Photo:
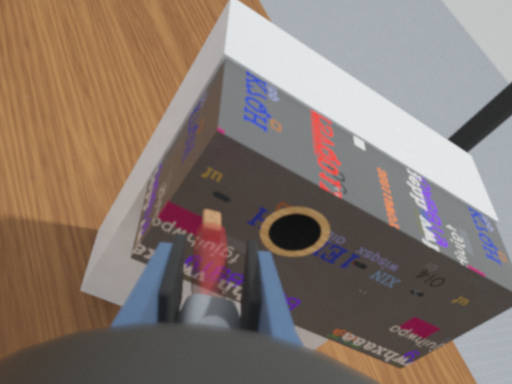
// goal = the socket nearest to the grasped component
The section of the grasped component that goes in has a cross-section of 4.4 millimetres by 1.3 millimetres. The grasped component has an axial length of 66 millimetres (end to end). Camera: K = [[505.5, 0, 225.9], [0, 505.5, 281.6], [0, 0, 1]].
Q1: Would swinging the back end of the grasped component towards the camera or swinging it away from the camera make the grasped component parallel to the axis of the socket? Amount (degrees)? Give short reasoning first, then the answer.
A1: Tip at x=212, y=212
30 mm back along its center line: x=207, y=317
If it were straight, that would be at x=201, y=313
The difference has a component of 4.0 px away from the camera
At about 2.87 px/mm, that's 4.0 / 2.87 = 1.4 mm
Its back end leans asin(1.4 / 30) = 3° that way, so its tip points towards the camera
Answer: 3 degrees towards

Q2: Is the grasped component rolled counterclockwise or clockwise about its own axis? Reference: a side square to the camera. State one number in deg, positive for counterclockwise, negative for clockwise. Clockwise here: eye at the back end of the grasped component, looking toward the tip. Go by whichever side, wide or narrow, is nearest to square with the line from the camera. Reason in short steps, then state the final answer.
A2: Across its tip, its midline runs from x=203, y=210 to x=220, y=214
Square to the camera, that would run from x=203, y=212 to x=221, y=212
So it's rolled about 14° clockwise
Answer: -14

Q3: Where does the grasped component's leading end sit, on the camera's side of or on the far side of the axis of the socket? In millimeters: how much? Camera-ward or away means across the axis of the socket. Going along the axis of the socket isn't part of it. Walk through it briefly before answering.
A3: Tip at x=212, y=212, socket at x=221, y=196
Gap along the axis ≈ 5.8 mm
Pushed straight in, it lands at x=213, y=196
Its miss has a component of 0.5 px away from the camera
Scale that way ≈ 3.09 px/mm
Offset = 0.5 / 3.09 = 0.2 mm
Answer: 0.2 mm to the far side

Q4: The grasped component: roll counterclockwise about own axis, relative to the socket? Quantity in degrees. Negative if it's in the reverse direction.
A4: +13

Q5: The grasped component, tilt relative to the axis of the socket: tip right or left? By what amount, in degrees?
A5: 3 degrees left

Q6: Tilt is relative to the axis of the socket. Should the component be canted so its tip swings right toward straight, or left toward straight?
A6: Right

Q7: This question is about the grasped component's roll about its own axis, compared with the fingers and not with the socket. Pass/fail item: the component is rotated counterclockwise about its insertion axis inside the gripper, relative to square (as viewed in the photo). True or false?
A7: False

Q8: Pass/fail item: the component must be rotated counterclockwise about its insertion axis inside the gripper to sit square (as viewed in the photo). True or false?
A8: True
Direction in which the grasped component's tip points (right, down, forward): [0.01, -0.80, 0.60]
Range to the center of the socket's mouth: 12.7 cm
